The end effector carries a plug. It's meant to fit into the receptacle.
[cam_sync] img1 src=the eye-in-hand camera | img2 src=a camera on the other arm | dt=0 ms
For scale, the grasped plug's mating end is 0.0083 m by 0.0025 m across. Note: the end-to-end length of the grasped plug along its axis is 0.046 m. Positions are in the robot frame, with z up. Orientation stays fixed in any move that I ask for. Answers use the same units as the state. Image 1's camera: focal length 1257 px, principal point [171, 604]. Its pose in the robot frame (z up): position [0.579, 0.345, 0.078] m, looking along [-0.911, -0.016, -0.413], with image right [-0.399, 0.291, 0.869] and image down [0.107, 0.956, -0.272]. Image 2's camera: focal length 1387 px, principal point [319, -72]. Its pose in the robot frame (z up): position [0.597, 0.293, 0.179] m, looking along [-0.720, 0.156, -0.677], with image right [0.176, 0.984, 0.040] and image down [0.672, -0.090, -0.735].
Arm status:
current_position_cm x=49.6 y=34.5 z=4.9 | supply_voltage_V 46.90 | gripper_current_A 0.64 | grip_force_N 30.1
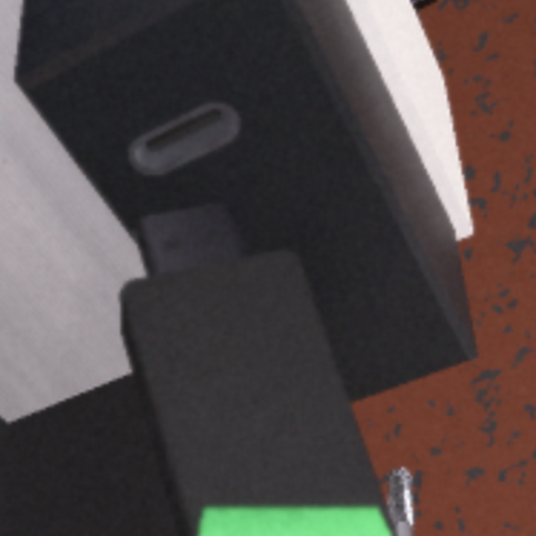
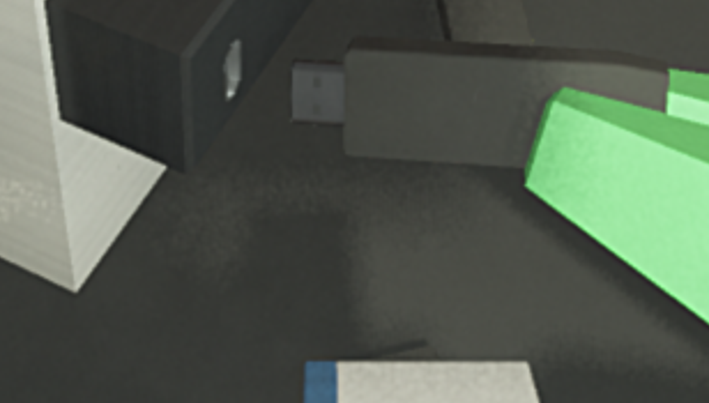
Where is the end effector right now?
x=49.6 y=34.5 z=4.9
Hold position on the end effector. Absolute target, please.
x=49.6 y=34.5 z=4.9
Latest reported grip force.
30.1 N
